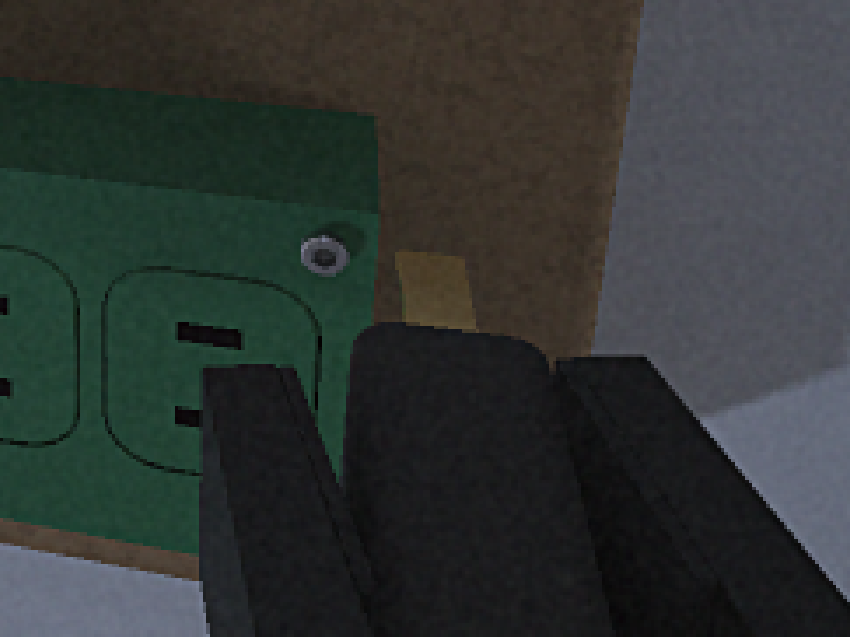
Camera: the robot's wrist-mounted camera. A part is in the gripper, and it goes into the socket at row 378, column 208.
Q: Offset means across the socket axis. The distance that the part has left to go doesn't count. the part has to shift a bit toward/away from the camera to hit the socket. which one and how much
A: away, 19.5 mm
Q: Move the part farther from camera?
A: Yes
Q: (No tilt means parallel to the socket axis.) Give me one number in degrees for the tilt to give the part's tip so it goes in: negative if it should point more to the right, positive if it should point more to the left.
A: -2°
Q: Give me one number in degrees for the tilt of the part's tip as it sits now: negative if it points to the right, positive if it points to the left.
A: +2°
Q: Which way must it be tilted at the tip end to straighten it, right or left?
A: right
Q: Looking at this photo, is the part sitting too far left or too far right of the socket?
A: It's sitting too far right.
